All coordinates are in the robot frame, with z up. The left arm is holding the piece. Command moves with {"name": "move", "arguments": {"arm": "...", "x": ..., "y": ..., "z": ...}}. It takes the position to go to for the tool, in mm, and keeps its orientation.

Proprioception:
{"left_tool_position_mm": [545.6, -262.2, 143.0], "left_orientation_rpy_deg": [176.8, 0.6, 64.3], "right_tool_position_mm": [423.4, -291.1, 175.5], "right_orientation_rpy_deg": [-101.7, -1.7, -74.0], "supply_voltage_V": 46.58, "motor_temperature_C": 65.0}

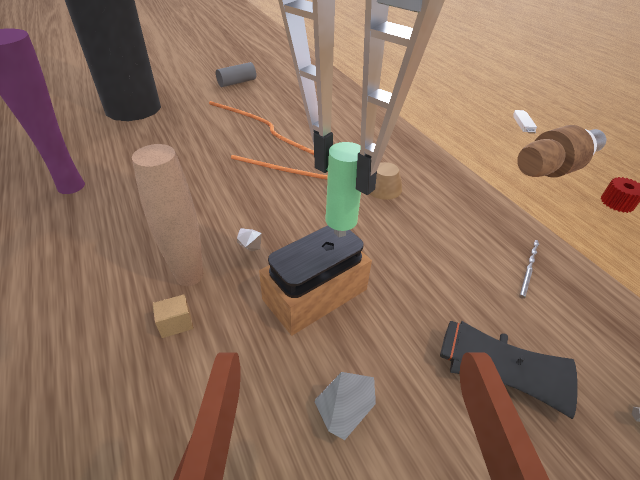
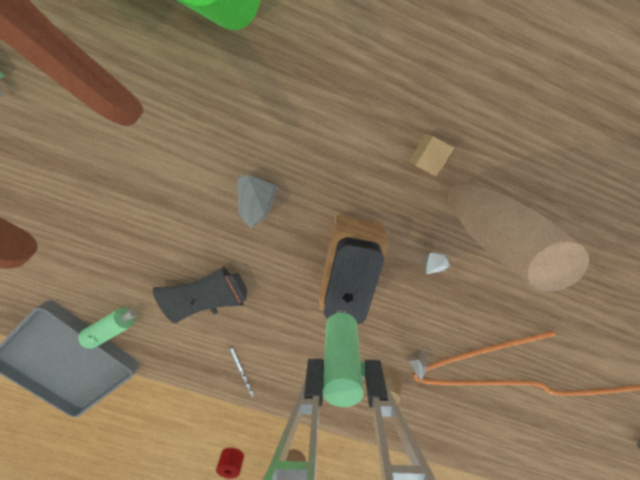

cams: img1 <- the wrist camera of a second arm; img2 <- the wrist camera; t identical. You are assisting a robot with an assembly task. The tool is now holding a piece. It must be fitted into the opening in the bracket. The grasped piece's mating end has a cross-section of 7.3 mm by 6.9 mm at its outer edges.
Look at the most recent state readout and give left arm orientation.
[176.8, 0.6, 64.3]
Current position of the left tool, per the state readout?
[545.6, -262.2, 143.0]
